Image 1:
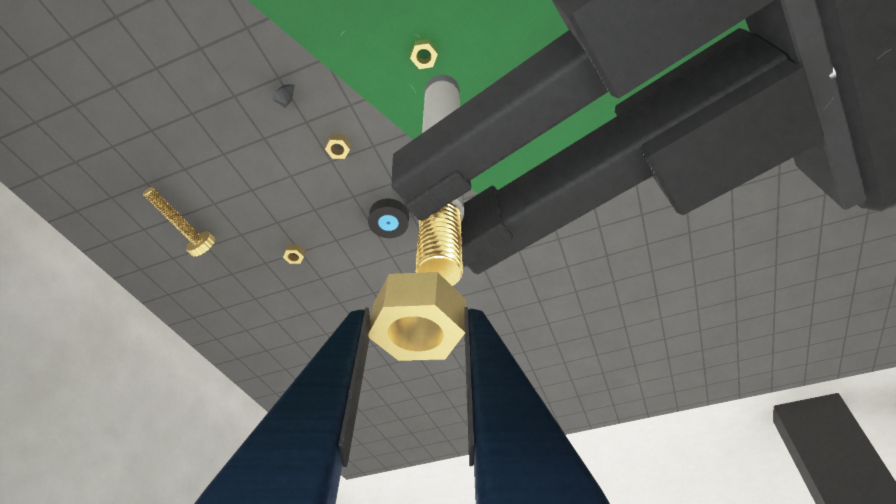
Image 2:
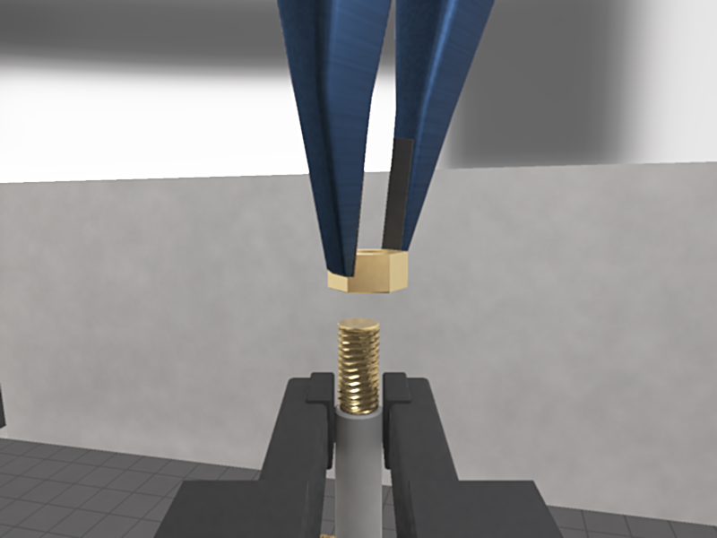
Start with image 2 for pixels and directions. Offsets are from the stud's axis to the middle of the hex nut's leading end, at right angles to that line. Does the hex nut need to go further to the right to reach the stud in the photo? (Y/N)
N
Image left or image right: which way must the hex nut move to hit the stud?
Image left
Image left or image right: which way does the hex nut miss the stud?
Image right
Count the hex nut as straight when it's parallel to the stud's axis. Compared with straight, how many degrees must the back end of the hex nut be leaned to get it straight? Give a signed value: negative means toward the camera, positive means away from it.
-3°
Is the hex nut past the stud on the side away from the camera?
Yes
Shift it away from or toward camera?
Toward
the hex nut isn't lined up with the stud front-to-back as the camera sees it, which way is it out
back, away from the camera
